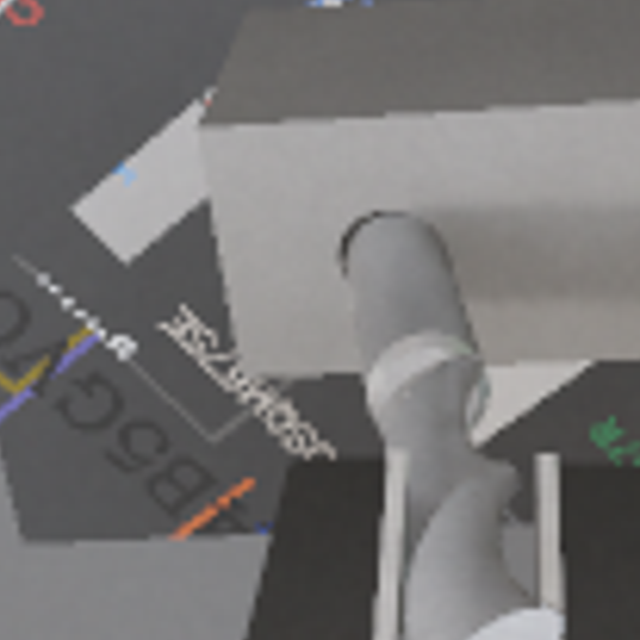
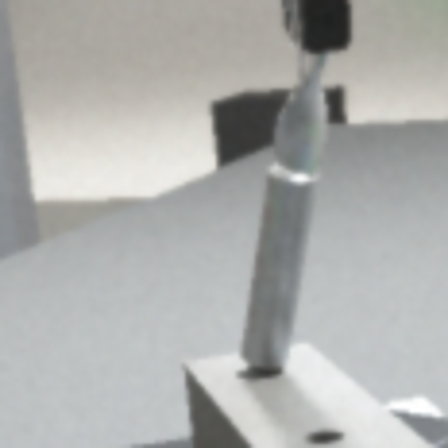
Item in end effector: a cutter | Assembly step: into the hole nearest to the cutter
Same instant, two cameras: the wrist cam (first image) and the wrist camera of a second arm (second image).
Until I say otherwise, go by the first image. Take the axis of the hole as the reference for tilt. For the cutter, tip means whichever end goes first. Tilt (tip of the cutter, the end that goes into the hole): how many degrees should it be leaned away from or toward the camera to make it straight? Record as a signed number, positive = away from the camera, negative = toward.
-14.3°
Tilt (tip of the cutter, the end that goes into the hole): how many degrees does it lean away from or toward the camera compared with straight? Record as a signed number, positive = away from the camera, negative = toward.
14.3°
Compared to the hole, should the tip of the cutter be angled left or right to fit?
Right.
